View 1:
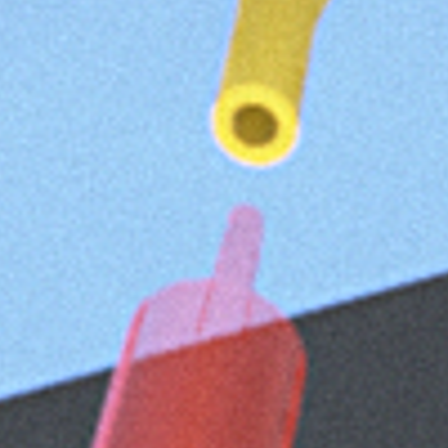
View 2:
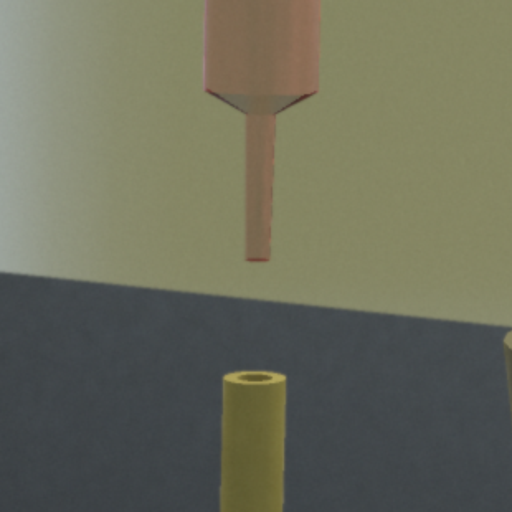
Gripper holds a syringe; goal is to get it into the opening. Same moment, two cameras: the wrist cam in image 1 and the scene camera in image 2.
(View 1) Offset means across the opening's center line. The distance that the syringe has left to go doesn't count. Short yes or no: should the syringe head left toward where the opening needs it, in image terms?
Yes
